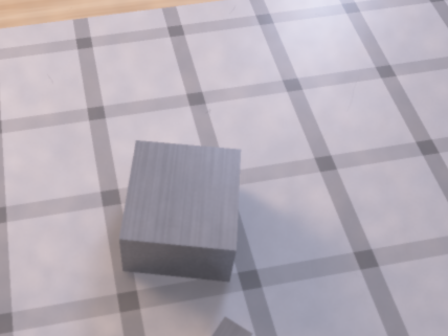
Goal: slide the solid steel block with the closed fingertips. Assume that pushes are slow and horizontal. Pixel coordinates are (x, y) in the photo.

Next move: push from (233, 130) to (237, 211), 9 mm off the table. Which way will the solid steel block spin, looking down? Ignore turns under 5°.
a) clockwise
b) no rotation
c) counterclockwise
a
